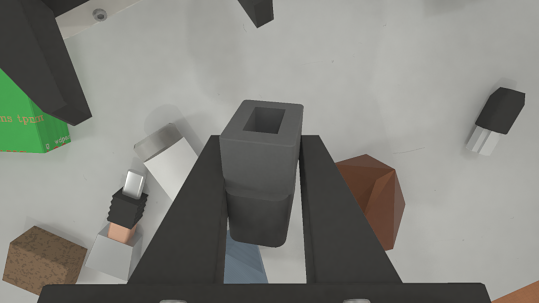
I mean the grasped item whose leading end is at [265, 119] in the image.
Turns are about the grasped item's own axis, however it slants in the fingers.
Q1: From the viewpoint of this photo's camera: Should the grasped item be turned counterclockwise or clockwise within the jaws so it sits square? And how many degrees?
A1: Counterclockwise, 12 degrees
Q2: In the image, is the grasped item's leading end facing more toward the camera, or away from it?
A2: Toward
